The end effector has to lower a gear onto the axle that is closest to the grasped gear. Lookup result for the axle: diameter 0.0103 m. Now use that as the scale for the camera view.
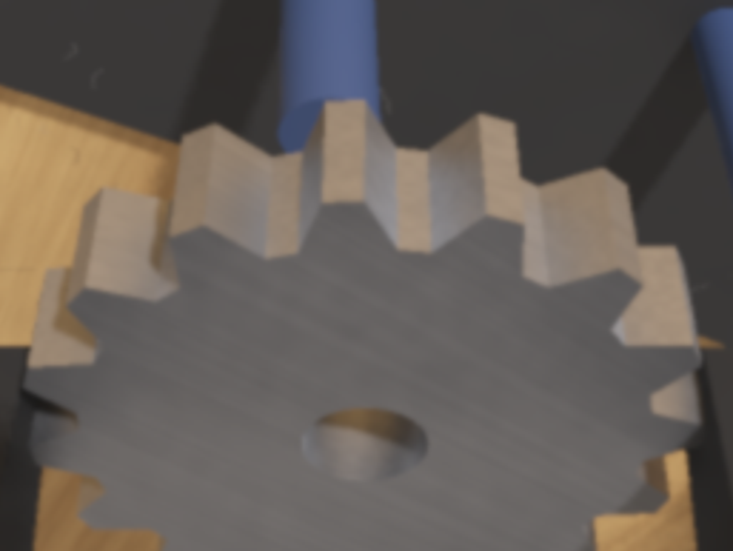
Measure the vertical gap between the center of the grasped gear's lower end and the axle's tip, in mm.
27.5 mm

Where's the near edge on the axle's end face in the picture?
(328, 97)

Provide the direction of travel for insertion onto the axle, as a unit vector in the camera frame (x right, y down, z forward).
[-0.05, -0.87, 0.49]

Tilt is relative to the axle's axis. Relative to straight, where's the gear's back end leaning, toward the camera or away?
It's leaning toward the camera.

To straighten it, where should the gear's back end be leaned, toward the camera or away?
It should be leaned away from the camera.

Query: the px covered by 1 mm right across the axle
9.9

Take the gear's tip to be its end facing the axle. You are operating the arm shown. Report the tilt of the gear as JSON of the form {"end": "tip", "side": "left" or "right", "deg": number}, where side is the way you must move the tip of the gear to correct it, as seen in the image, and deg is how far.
{"end": "tip", "side": "left", "deg": 1.8}

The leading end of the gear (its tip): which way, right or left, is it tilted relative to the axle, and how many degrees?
Right, 1.8°

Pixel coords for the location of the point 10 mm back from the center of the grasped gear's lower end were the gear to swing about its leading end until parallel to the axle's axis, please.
(368, 445)

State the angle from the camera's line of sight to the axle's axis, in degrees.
46.0°

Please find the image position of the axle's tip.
(329, 133)

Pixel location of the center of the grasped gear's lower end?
(365, 348)

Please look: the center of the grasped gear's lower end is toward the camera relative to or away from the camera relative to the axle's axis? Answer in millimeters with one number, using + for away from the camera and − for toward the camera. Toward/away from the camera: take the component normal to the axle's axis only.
-1.3

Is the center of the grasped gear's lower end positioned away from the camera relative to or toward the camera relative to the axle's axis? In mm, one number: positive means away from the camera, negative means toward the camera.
-1.3

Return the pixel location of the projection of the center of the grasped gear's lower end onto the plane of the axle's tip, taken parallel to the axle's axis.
(356, 123)

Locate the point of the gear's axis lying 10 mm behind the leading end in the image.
(365, 441)

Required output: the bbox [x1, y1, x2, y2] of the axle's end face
[278, 97, 380, 168]

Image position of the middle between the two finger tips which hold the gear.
(365, 371)
